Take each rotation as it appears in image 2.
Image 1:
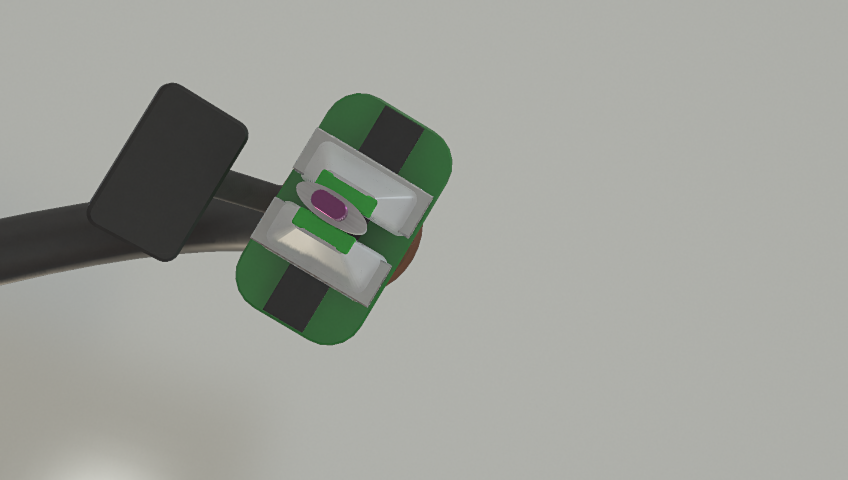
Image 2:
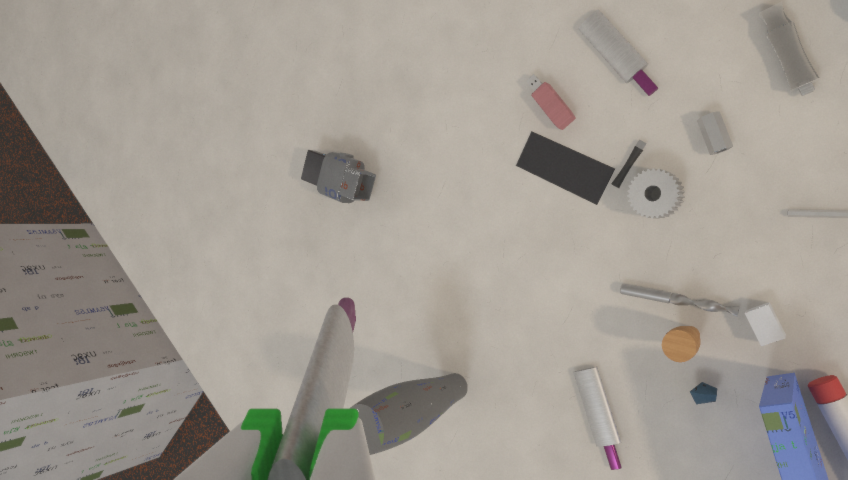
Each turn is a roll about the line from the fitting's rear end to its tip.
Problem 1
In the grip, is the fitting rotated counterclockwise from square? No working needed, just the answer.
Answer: Yes
